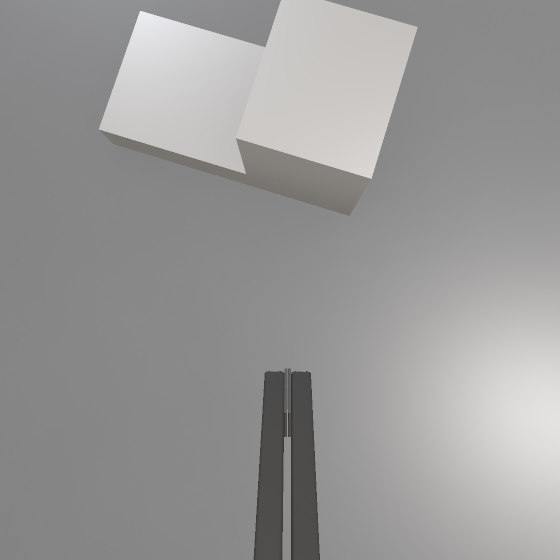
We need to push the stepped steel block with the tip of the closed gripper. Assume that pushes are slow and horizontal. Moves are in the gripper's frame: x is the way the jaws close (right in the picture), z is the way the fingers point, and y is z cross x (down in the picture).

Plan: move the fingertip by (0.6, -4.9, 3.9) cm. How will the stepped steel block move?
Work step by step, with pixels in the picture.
The push goes from (287, 380) to (310, 161).
In the picture, it goes mostly up.
The center of mass is at (281, 112).
The push's line passes right of the center of mass.
Pushing up, right of the center of mass, turns it counterclockwise.
Answer: It slides, and turns counterclockwise by about 10° (seen from above).
